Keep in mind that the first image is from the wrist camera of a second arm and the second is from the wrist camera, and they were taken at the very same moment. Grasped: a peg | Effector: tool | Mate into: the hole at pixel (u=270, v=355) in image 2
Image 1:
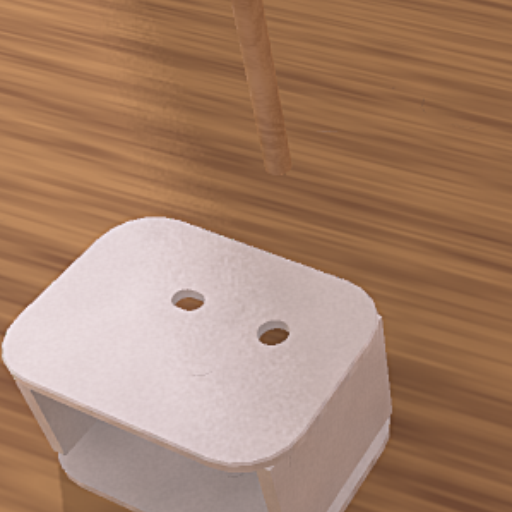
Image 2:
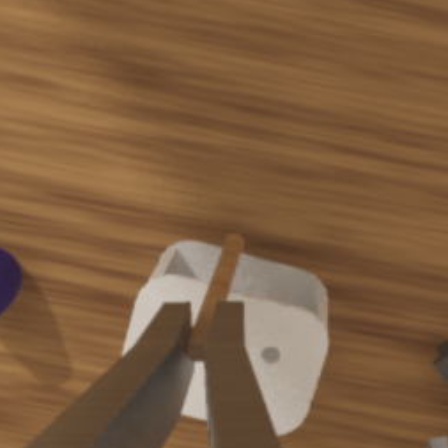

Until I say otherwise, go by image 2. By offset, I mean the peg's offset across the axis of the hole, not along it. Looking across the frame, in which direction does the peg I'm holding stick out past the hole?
To the left.
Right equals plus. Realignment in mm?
17.1 mm
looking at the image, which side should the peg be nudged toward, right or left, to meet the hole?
right
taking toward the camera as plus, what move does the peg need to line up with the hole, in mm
-34.5 mm
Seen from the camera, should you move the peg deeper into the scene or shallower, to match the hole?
Deeper
